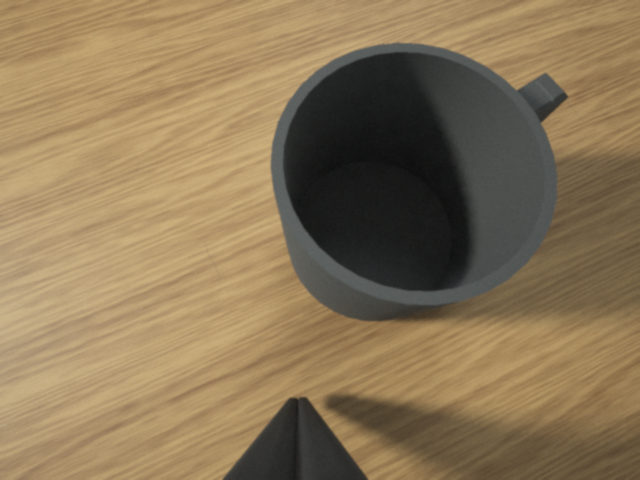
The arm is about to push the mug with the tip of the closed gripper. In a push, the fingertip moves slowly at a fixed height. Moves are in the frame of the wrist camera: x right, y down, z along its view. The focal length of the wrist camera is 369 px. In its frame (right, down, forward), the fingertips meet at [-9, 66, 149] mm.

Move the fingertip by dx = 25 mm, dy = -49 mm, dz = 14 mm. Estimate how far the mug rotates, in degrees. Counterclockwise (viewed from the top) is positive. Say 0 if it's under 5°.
0

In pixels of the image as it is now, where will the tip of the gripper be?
[356, 278]

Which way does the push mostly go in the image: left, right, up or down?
up

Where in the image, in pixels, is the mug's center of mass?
[395, 206]

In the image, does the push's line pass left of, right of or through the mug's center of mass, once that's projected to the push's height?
Through it

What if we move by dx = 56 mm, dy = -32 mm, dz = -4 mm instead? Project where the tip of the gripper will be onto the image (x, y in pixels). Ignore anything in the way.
[440, 326]

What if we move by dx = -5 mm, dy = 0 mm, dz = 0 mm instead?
[286, 402]
